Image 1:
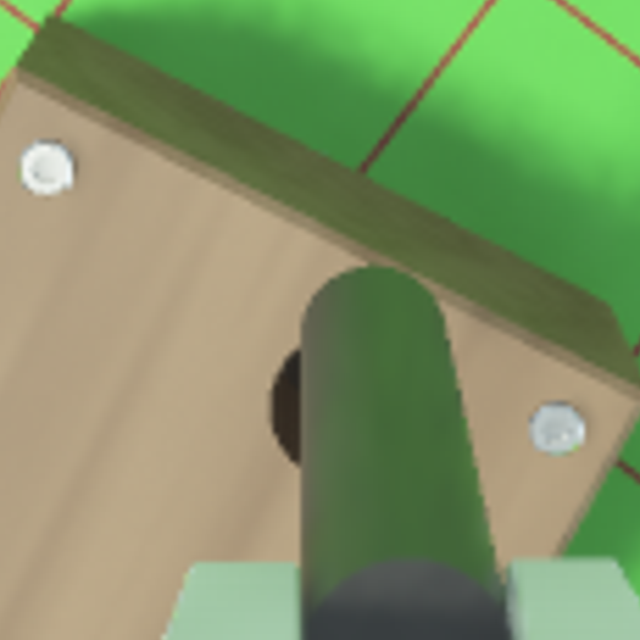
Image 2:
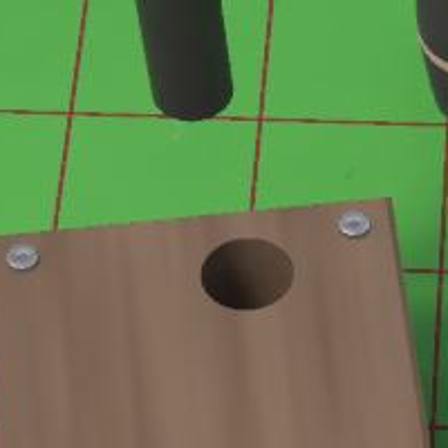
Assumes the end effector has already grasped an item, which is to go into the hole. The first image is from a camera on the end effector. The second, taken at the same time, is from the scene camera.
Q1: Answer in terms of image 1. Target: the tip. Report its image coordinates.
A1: [373, 338]

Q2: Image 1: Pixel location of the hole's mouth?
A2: [348, 407]

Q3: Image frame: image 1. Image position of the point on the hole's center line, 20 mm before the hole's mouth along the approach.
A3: [352, 470]

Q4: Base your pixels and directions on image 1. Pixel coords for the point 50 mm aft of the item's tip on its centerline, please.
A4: [393, 522]

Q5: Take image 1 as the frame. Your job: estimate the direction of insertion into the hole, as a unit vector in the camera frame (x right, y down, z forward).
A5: [-0.03, -0.26, 0.97]

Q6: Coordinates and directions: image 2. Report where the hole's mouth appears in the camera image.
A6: [247, 274]

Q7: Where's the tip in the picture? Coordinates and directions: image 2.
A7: [192, 90]

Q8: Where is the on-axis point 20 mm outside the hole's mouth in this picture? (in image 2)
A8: [231, 170]

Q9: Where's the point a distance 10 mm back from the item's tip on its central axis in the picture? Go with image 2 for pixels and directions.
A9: [183, 32]

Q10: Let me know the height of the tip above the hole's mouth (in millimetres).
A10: 24.1 mm

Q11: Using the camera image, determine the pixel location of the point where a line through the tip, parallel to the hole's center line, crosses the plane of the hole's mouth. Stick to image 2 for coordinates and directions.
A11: [213, 219]

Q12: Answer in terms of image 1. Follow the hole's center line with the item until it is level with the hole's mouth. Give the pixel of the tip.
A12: [366, 274]

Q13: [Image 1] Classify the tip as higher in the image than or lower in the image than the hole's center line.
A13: higher

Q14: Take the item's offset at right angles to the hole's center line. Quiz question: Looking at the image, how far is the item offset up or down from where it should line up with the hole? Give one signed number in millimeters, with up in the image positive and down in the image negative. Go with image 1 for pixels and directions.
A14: +10.3 mm

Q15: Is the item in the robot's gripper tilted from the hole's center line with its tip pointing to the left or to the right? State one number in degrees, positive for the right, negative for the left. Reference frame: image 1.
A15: 0

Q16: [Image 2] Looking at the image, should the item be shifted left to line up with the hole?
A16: No
